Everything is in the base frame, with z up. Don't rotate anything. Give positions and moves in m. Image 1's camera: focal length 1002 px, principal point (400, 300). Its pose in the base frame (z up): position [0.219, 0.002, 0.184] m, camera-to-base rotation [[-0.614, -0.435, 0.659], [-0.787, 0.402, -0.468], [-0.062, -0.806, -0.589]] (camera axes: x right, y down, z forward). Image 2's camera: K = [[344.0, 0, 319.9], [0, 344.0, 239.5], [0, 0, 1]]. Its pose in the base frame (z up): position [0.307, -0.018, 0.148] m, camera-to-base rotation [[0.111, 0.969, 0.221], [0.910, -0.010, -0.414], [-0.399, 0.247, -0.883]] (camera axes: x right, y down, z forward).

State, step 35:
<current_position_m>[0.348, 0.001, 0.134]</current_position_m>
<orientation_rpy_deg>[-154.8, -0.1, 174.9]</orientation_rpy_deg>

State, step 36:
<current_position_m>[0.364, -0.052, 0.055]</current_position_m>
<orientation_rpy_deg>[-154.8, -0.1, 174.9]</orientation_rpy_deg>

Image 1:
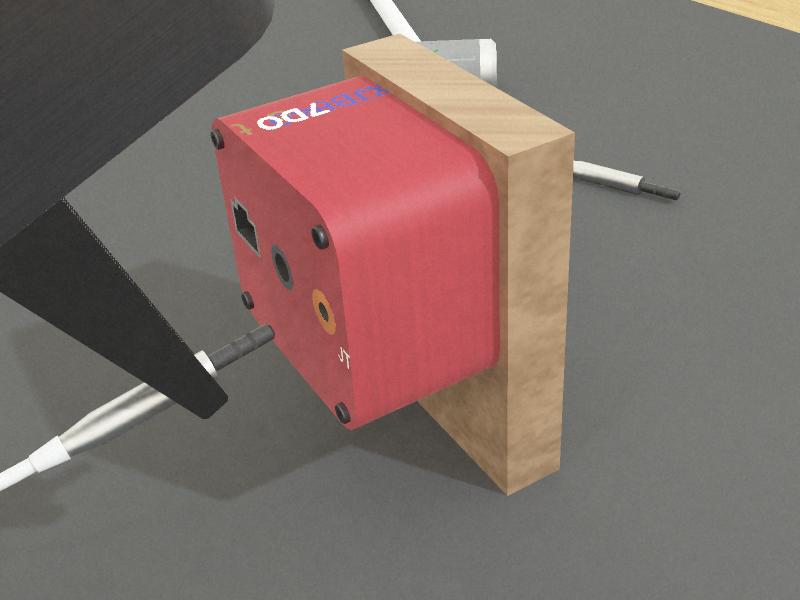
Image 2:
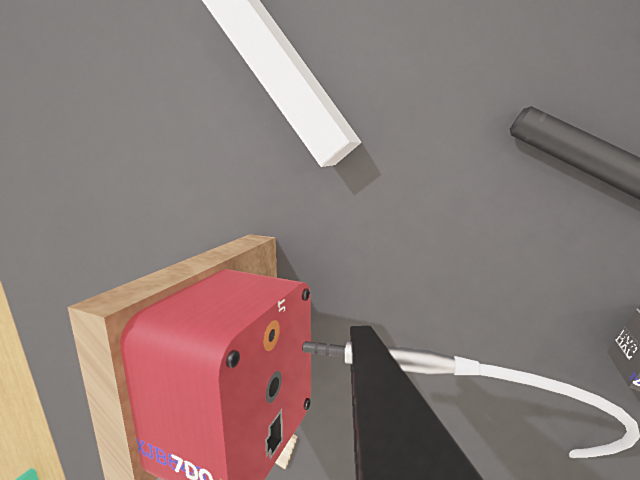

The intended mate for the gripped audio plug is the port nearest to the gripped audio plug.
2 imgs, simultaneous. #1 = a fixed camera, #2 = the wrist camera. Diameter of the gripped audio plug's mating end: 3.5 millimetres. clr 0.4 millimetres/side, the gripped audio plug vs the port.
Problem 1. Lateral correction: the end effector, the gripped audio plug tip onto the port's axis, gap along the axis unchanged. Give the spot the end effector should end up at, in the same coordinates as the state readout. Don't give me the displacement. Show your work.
Now at [0.364, -0.052, 0.055]
Move by [-0.002, 0.000, 0.001]
x: 0.364 - 0.002 = 0.362
y: -0.052 + 0.000 = -0.052
z: 0.055 + 0.001 = 0.056
Final answer: [0.362, -0.052, 0.056]
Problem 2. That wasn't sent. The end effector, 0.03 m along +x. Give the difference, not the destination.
[0.030, 0.000, 0.000]
